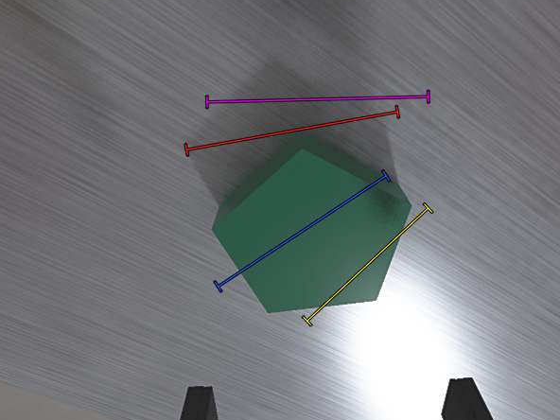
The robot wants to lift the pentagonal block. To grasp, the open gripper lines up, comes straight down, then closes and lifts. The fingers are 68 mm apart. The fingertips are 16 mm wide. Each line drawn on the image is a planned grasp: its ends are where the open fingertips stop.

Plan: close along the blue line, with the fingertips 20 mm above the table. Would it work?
No.
